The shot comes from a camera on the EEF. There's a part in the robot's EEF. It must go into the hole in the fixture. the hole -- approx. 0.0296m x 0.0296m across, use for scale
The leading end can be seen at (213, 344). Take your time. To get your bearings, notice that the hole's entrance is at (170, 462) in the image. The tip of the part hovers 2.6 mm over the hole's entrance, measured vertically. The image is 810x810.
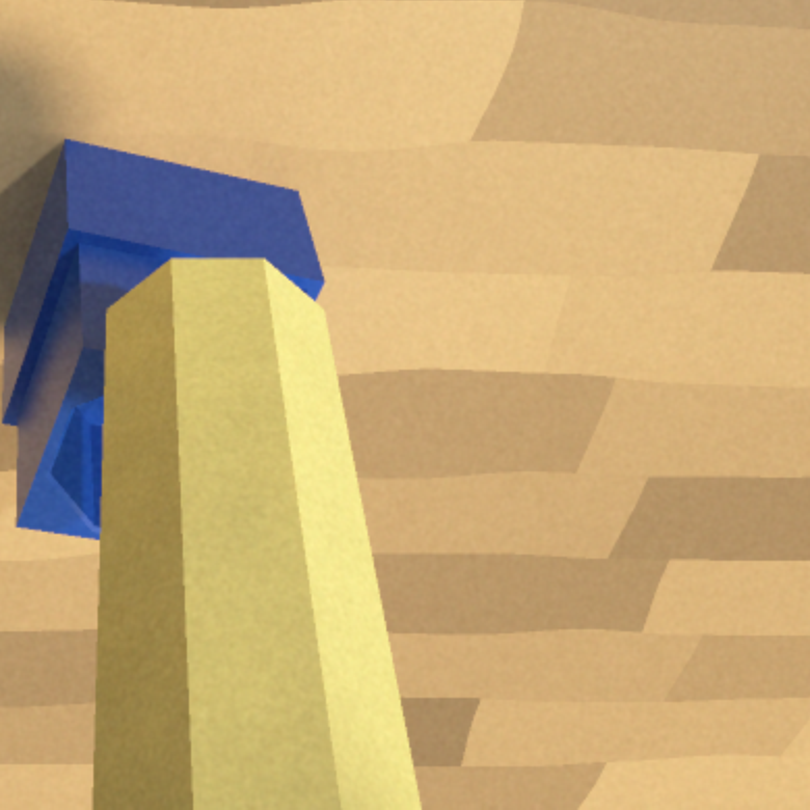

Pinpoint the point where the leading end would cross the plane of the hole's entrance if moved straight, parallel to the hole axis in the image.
(211, 330)
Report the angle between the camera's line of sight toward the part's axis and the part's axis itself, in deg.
41
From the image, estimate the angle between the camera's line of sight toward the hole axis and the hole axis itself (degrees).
47
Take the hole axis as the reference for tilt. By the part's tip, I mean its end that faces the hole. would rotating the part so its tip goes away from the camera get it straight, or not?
no
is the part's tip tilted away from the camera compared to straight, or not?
yes
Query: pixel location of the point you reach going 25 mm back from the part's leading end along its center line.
(226, 500)
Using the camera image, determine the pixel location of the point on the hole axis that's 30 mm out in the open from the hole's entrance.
(193, 660)
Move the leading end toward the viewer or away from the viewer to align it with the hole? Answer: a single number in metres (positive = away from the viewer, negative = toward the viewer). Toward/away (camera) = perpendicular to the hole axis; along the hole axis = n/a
0.0220
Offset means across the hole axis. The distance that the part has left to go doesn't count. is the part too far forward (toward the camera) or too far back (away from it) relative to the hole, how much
too far forward, 22.0 mm
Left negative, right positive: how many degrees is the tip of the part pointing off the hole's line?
3°
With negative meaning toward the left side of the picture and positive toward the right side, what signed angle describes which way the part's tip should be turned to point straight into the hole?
-3°
